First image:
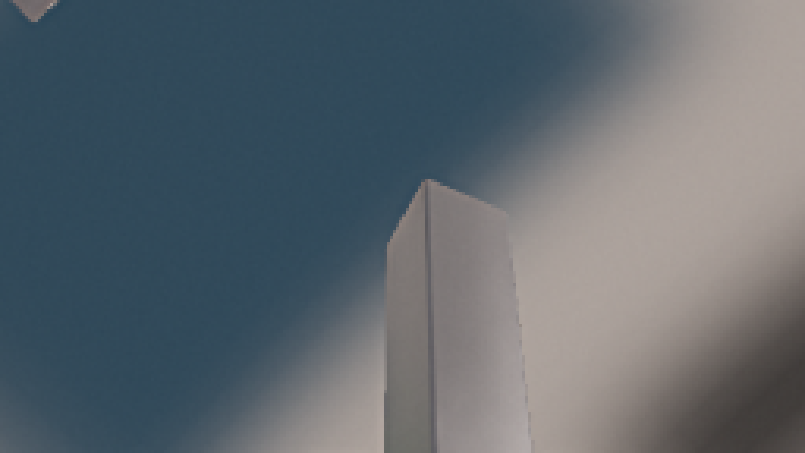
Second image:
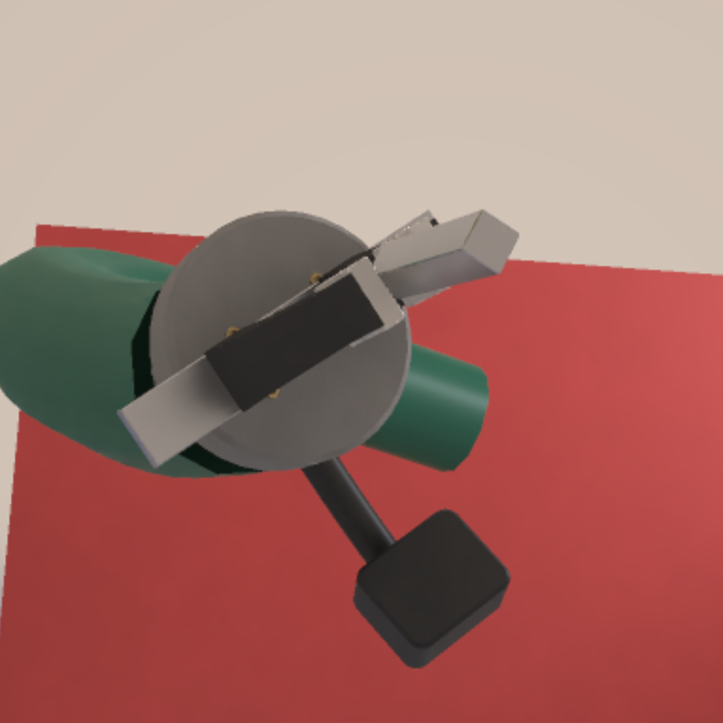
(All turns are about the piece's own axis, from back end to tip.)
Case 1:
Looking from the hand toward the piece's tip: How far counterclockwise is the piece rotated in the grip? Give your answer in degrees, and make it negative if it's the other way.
-28
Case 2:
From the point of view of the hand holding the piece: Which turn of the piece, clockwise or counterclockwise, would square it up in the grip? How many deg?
Counterclockwise, 28°
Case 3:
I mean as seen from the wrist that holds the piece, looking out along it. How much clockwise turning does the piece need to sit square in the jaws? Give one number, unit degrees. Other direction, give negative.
-28
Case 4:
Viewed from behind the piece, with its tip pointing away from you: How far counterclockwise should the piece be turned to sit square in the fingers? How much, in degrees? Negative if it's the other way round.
28
